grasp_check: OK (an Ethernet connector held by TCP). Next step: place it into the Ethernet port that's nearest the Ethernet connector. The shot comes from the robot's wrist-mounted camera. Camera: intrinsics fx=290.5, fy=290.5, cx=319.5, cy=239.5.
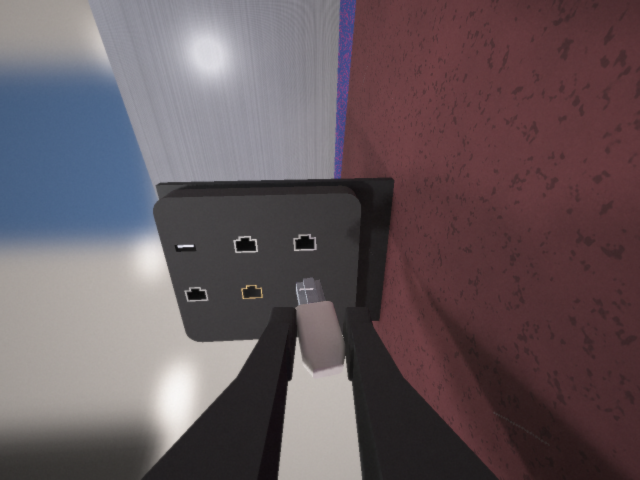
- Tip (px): (307, 285)
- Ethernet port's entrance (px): (305, 244)
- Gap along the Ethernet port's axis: 46.0 mm
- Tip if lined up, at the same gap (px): (306, 286)
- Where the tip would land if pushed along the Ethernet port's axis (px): (306, 243)

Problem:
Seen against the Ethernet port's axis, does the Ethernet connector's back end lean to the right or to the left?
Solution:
Right

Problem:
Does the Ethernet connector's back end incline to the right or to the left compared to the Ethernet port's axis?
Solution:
Right

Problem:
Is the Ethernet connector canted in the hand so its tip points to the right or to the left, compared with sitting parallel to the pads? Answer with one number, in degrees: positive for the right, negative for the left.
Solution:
-12

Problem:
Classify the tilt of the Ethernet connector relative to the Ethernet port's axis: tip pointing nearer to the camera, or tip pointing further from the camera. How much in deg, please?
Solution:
Nearer, 13°

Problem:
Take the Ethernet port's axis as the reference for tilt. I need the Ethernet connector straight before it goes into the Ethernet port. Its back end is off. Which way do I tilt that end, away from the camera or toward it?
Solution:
Toward the camera.
